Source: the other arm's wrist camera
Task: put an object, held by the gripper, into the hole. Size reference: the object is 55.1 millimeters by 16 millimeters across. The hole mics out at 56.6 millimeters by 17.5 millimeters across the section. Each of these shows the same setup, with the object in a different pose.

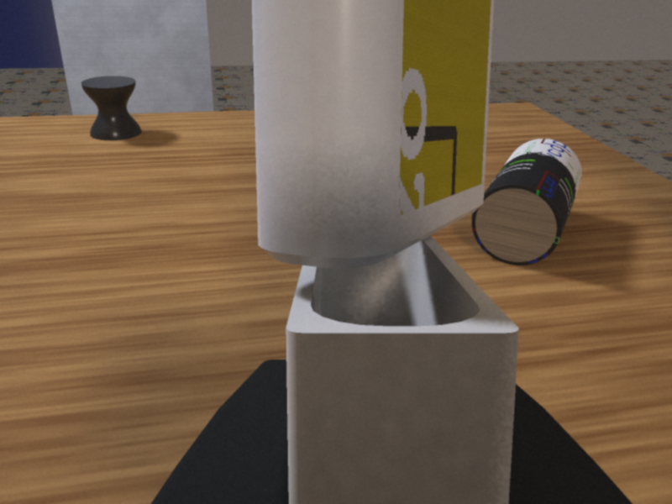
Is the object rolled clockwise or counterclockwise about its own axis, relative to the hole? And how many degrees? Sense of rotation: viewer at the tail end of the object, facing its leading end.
clockwise, 26°
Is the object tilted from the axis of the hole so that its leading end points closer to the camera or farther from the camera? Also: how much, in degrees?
farther, 1°
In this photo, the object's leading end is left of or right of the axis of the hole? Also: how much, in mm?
right, 1.8 mm

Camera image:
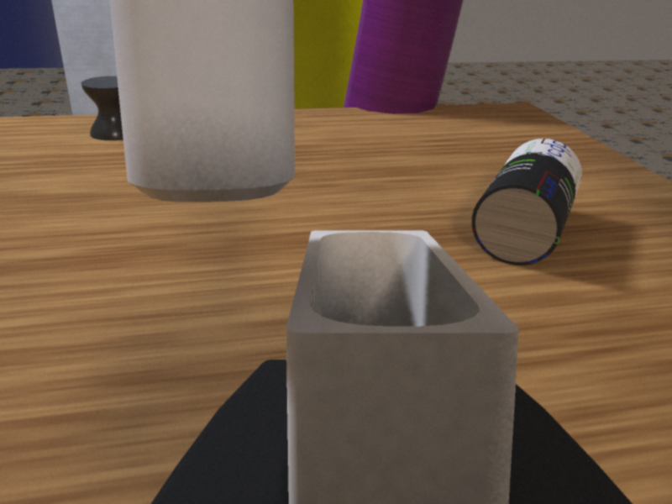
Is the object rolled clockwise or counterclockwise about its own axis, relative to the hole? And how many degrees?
counterclockwise, 9°
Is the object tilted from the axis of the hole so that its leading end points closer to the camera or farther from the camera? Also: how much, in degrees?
farther, 8°
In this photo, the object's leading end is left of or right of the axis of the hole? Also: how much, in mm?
left, 21.4 mm

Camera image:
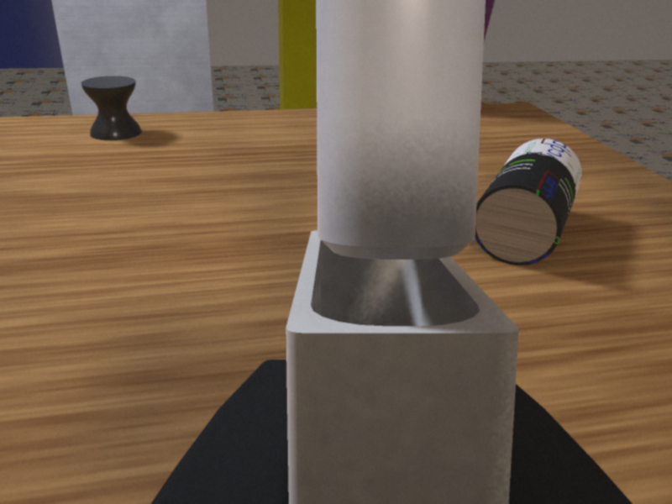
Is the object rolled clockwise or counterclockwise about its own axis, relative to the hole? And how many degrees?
0°
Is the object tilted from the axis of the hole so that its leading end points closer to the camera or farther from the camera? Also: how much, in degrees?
0°
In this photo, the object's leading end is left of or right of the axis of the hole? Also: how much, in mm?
0.0 mm

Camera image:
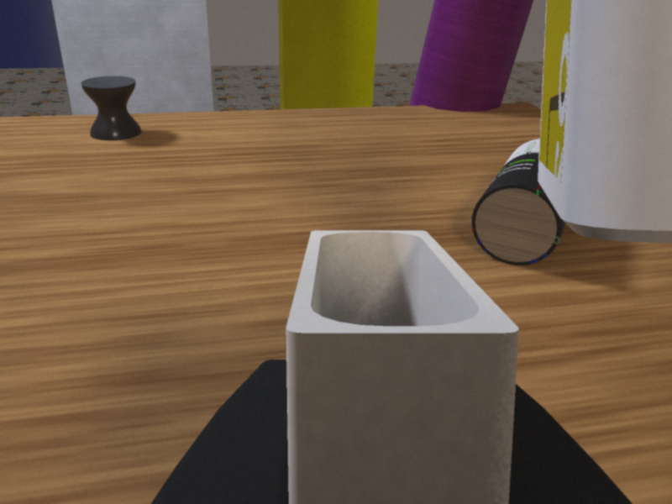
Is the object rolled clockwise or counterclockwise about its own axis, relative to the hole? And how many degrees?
clockwise, 15°
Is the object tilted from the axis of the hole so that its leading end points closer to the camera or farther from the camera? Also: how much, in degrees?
farther, 1°
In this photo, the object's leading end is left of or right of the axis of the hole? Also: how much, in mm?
right, 29.9 mm

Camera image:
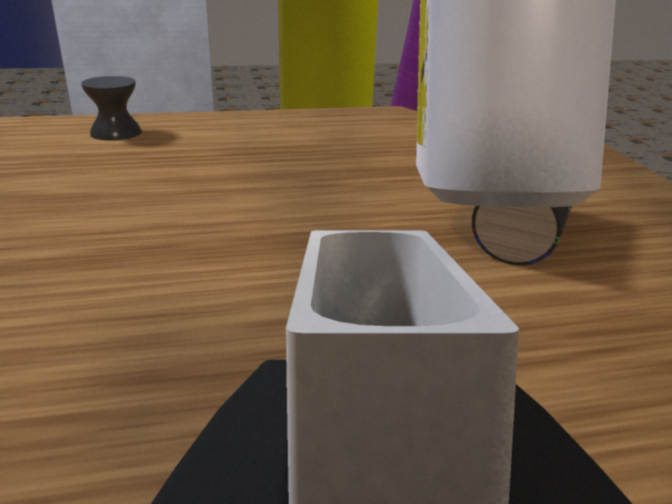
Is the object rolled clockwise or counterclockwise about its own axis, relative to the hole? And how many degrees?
clockwise, 6°
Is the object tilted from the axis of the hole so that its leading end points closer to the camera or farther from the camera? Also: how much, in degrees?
0°
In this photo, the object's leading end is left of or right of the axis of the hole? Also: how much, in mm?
right, 13.1 mm

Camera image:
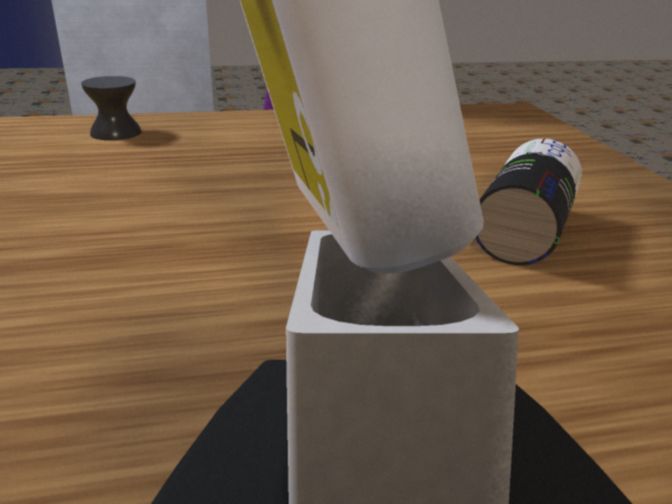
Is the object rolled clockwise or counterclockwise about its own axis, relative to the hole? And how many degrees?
counterclockwise, 11°
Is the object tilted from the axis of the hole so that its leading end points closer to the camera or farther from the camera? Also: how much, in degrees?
farther, 12°
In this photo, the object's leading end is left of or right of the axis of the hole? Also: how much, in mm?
left, 1.3 mm

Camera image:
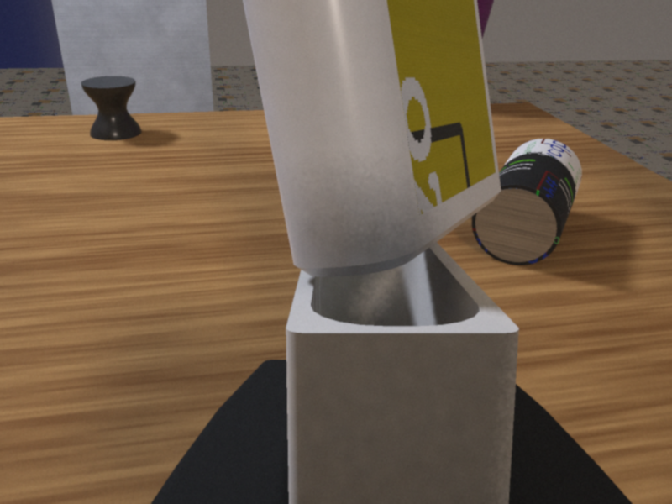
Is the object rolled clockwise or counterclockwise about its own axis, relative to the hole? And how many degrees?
clockwise, 27°
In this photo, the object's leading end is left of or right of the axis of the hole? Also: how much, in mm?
right, 5.3 mm

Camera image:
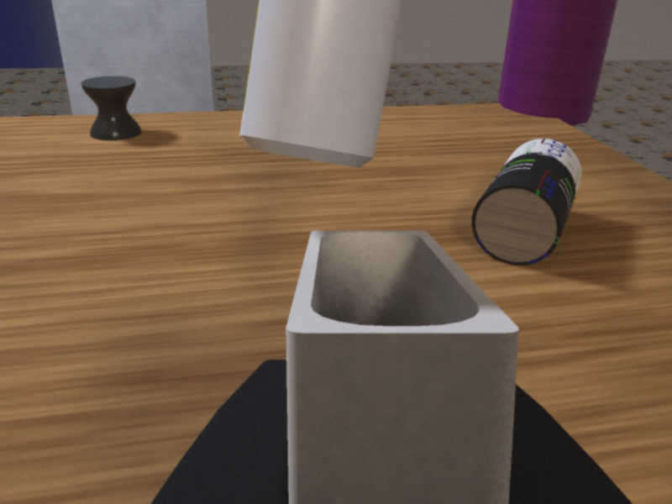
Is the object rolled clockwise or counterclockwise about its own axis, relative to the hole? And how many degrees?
counterclockwise, 9°
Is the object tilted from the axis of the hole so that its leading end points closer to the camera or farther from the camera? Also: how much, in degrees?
closer, 2°
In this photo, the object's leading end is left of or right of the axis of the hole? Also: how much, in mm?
left, 12.9 mm
